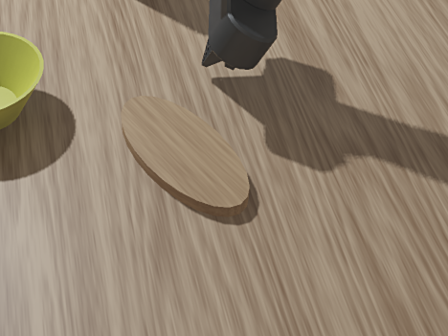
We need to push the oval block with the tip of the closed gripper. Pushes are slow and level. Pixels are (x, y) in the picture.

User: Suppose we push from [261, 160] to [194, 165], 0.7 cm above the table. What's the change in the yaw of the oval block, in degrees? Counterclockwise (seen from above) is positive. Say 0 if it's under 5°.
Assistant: -16

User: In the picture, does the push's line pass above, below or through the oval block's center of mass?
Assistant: Below it

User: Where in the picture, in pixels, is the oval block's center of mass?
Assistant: [182, 152]

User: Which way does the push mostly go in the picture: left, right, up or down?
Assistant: left
